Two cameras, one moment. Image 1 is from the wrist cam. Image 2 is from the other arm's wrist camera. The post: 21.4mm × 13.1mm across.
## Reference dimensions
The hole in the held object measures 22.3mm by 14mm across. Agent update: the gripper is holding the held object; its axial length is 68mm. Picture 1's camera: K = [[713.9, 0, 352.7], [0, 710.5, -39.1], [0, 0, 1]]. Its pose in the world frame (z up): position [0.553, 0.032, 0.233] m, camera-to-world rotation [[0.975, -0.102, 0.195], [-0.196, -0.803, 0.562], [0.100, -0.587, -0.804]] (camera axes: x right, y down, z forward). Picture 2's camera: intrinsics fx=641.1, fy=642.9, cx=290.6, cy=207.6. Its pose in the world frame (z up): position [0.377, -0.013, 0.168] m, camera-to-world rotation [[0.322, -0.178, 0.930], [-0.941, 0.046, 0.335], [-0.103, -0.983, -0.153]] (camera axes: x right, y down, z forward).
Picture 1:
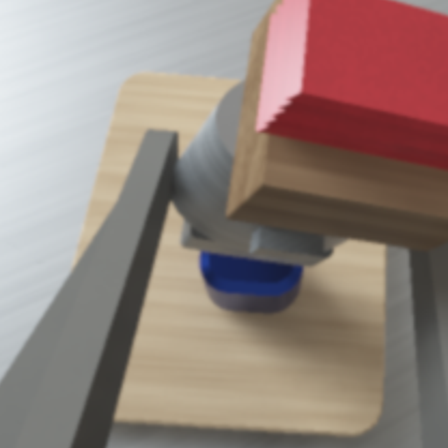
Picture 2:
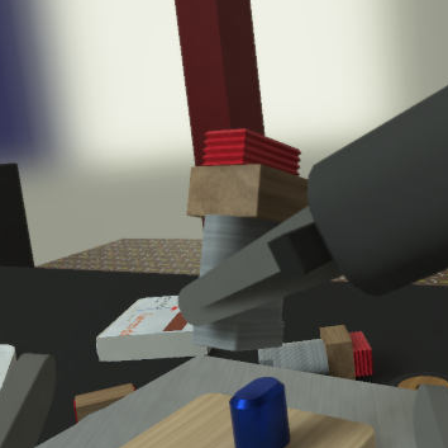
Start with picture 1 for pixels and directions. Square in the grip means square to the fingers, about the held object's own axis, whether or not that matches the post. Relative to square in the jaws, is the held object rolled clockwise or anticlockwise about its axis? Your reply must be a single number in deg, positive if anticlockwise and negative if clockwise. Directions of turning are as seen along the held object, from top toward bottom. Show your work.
Across its bottom, its midline runs from (187, 196) to (319, 219)
Square in the fingers, that would run from (187, 197) to (319, 219)
So it's rolled about 0°
Answer: 0
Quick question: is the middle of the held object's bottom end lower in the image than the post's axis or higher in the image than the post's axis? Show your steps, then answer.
Bottom at (255, 208), post at (252, 257)
Gap along the axis ≈ 13.6 mm
Pushed straight on, it lands at (256, 228)
Its miss has a component of 29.0 px toward the top of the picture
Scale that way ≈ 5.11 px/mm
Offset = 29.0 / 5.11 = 5.7 mm
Answer: higher
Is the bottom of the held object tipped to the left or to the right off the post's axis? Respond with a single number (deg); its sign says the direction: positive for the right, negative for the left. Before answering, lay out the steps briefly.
Bottom at (255, 208)
50 mm back along its center line: (364, 114)
If it were straight, that would be at (251, 94)
The difference has a component of 114.1 px to the right
At about 7.35 px/mm, that's 114.1 / 7.35 = 15.5 mm
Its top leans asin(15.5 / 50) = 18° that way, so its bottom points to the left
Answer: -18
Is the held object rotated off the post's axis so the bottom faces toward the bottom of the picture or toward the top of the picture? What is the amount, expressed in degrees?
1° up
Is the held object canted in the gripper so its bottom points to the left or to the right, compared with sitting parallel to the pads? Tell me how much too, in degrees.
18° left
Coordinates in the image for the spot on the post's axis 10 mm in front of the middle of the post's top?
(251, 244)
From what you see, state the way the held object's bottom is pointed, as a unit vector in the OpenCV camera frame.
[-0.40, 0.52, 0.75]
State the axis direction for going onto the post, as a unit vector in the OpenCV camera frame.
[-0.10, 0.59, 0.80]
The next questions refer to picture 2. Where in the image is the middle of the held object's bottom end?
(238, 345)
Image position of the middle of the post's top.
(256, 387)
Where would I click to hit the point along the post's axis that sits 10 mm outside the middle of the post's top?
(253, 358)
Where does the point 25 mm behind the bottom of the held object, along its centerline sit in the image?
(244, 268)
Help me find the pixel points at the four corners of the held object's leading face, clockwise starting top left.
(189, 344), (240, 340), (283, 347), (235, 351)
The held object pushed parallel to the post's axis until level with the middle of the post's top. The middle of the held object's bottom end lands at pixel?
(242, 385)
